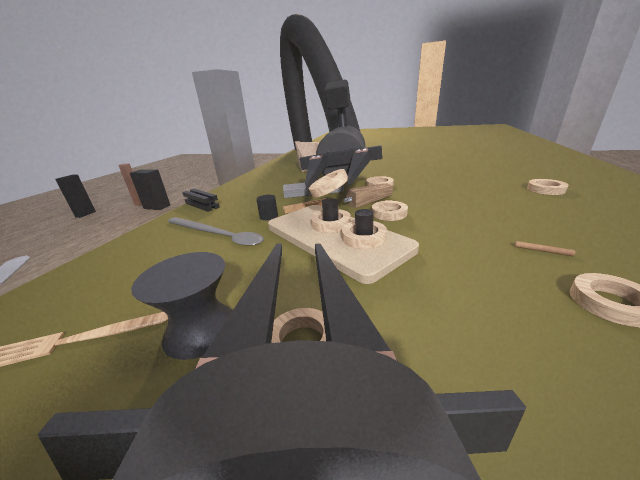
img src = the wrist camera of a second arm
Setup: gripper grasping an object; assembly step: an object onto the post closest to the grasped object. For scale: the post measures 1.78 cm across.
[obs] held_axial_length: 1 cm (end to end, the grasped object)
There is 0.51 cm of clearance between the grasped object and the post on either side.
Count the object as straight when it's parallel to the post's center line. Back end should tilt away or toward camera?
toward
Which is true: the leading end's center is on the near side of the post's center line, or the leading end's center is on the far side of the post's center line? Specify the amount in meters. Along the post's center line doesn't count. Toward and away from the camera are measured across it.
Can't tell exactly from this view: somewhere between 0.0030 m to the far side and 0.0170 m to the far side. I'd look again from closer, or from another side.
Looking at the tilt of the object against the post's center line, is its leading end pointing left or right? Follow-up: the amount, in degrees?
24° right
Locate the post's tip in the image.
[329, 201]
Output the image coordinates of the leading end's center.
[330, 187]
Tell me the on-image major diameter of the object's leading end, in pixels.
40
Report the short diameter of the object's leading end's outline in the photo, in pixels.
9
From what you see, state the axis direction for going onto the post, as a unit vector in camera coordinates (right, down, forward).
[0.06, 0.88, 0.47]
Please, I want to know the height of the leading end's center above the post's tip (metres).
0.0118
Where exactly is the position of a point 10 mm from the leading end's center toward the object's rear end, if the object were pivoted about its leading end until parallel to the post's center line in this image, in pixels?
[330, 178]
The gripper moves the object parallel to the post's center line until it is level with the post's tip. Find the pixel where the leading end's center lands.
[330, 197]
